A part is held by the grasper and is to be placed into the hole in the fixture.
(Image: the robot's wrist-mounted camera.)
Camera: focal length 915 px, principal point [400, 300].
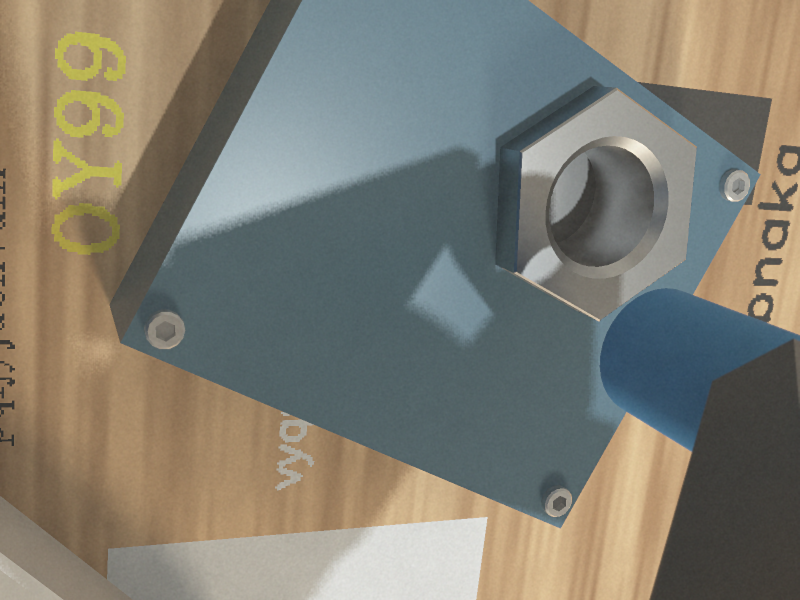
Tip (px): [656, 352]
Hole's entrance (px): [608, 208]
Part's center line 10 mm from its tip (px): [694, 371]
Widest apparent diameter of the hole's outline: 125 px
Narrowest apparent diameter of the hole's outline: 102 px
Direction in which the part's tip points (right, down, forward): [-0.36, -0.25, 0.90]
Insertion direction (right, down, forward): [-0.36, -0.25, 0.90]
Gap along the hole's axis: 27.5 mm
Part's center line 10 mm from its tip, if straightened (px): [694, 371]
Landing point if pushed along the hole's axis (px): [571, 310]
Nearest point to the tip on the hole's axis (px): [701, 234]
